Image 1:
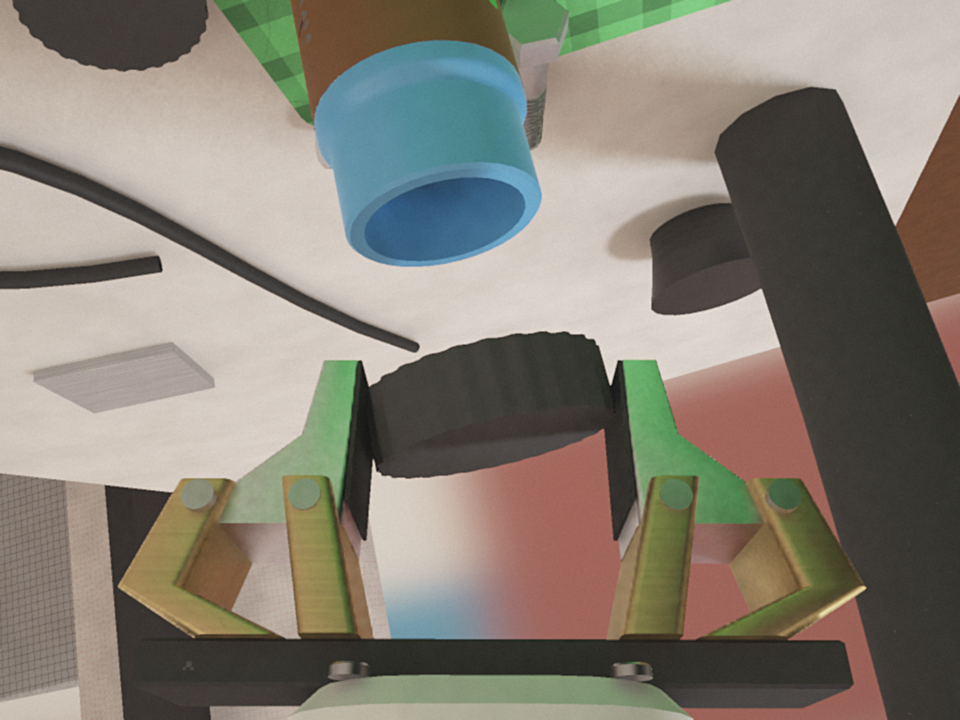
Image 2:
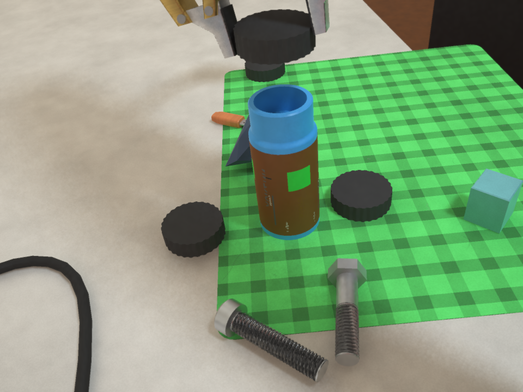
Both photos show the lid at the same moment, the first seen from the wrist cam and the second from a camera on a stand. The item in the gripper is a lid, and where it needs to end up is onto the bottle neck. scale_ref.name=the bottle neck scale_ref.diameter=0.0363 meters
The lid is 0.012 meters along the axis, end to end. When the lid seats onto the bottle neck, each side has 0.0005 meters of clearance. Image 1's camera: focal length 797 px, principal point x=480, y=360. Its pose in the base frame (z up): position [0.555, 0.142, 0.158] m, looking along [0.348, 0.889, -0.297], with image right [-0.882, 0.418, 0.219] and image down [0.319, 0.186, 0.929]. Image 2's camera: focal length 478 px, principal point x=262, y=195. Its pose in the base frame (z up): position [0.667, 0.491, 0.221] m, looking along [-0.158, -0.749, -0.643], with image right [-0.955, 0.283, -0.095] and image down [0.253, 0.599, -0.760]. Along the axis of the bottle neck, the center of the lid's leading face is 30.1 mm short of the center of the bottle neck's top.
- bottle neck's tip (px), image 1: x=445, y=222
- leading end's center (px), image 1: x=482, y=378
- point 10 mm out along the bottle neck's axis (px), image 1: x=457, y=272
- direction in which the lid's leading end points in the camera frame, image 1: [-0.22, -0.93, 0.30]
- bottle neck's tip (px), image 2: x=280, y=99
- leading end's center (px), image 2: x=275, y=46
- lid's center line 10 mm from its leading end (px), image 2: x=274, y=27
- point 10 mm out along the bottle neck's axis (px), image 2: x=278, y=82
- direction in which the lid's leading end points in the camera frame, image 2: [0.10, 0.76, 0.64]
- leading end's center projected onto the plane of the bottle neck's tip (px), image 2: x=280, y=99
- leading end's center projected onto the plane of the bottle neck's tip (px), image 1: x=445, y=222
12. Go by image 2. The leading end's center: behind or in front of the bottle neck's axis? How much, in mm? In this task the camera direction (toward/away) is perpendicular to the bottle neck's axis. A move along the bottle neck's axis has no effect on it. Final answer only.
0 mm
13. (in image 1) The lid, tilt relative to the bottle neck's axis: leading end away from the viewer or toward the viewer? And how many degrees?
0°
